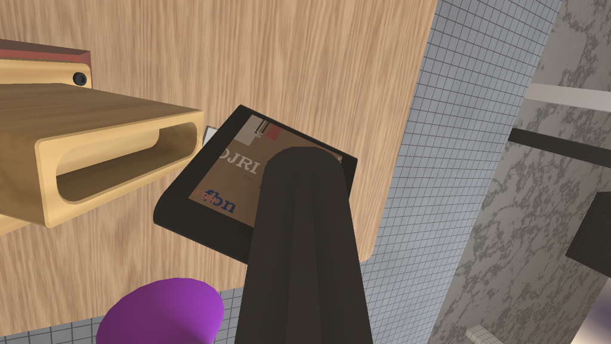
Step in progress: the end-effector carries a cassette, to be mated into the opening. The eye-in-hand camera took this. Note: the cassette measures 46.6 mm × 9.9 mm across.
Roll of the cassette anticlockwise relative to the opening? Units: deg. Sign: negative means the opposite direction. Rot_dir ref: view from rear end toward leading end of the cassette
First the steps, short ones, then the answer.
Across its leading end, its midline runs from x=152, y=218 to x=240, y=112
Matched to the opening, that would run from x=158, y=185 to x=233, y=136
So it's rolled about 23° anticlockwise
Final answer: 23
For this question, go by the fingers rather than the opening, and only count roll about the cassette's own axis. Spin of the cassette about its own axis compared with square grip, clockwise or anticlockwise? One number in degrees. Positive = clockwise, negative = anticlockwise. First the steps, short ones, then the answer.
Across its leading end, its midline runs from x=152, y=218 to x=240, y=112
Square in the fingers, that would run from x=154, y=227 to x=242, y=102
So it's rolled about 11° clockwise
Final answer: 11
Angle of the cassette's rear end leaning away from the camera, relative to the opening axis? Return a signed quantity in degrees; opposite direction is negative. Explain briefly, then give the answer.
If it were straight, the cassette would be seen about 63° from end-on
It's seen about 75° from end-on
Its rear end leans 75 - 63 = 12° further from the camera, so its leading end points nearer to the camera
Final answer: 12
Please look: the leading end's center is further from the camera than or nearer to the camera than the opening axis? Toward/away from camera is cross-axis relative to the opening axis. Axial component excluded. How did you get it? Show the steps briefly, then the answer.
Leading end at x=205, y=154, opening at x=148, y=153
Gap along the axis ≈ 11.2 mm
Pushed straight in, it lands at x=168, y=146
Its miss has a component of 18.1 px further from the camera
Scale that way ≈ 2.38 px/mm
Offset = 18.1 / 2.38 = 7.6 mm
Final answer: Further
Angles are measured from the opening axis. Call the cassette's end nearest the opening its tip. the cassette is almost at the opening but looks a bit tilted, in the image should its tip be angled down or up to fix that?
its tip should be angled down.
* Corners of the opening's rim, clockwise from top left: x=55, y=154, x=198, y=120, x=197, y=153, x=62, y=209
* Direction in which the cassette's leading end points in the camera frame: [-0.91, -0.42, -0.04]
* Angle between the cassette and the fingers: 72°
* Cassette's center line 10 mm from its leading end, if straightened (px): x=239, y=162
